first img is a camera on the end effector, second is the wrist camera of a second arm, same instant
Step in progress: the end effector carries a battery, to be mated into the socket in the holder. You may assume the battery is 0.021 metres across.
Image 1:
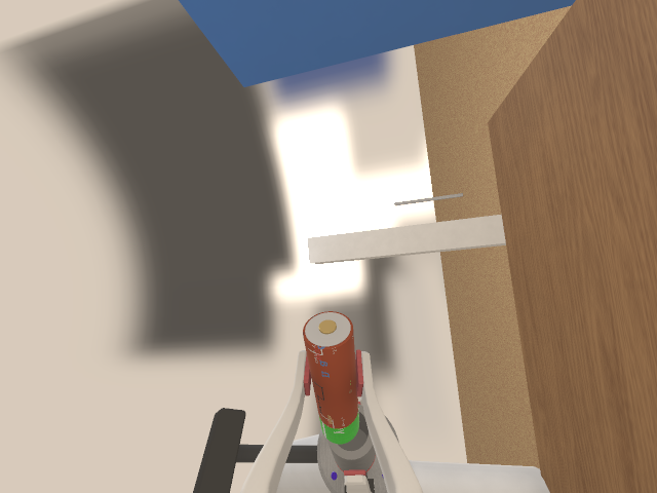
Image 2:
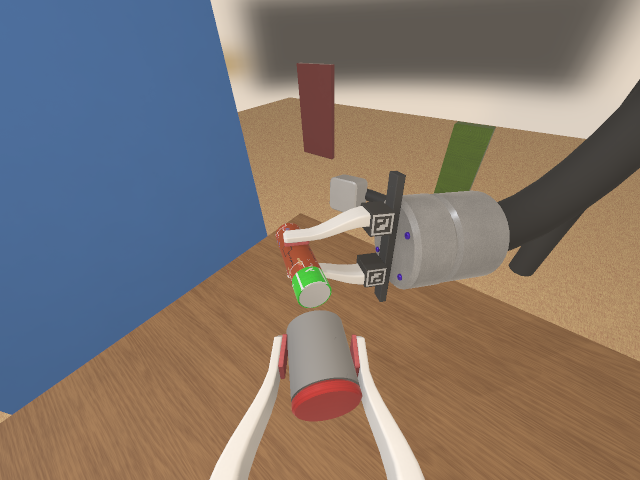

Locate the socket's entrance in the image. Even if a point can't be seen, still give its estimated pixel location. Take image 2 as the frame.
(314, 328)

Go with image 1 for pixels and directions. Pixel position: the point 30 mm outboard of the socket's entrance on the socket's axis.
(346, 407)

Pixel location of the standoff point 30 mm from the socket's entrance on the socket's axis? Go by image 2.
(307, 287)

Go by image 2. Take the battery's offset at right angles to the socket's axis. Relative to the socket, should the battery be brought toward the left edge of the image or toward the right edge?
It should be brought toward the left edge.

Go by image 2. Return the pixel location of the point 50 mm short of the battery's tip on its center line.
(294, 248)

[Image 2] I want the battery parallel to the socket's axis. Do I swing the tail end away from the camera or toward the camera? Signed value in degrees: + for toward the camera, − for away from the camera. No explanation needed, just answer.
0

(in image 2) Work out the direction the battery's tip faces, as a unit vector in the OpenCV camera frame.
[0.33, 0.55, -0.77]

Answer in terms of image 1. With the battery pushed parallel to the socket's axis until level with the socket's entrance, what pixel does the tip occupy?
(343, 434)

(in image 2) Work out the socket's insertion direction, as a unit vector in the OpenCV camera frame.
[0.17, 0.59, -0.79]

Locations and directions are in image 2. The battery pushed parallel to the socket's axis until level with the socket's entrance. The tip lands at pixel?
(320, 322)

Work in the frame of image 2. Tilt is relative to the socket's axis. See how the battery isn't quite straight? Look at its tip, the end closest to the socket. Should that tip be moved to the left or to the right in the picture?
Left

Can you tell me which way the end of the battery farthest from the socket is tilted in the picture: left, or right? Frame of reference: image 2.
Left

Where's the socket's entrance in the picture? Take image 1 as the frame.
(350, 428)

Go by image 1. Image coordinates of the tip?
(340, 422)

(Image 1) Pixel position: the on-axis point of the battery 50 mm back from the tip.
(332, 360)

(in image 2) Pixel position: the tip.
(315, 295)

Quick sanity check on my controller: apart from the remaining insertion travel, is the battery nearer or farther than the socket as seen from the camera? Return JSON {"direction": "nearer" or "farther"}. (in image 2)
{"direction": "nearer"}

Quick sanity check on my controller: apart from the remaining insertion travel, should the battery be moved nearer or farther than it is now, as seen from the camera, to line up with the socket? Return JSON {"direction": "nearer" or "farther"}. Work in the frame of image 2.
{"direction": "farther"}

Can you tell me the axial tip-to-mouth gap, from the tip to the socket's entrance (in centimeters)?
1.9 cm

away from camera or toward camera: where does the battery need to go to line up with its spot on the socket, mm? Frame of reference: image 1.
away from camera, 2 mm
